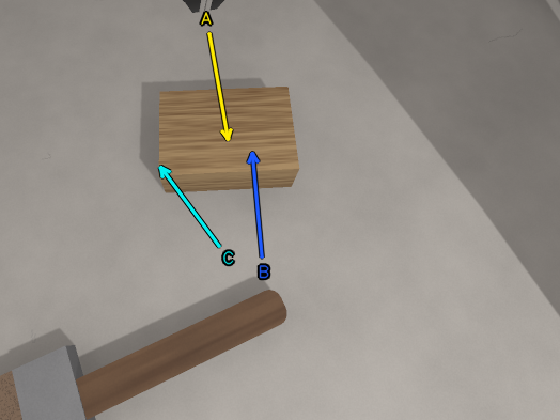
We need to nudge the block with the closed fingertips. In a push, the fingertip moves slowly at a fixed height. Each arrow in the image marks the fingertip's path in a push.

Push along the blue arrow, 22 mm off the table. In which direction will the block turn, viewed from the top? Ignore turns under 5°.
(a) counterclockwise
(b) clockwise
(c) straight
a
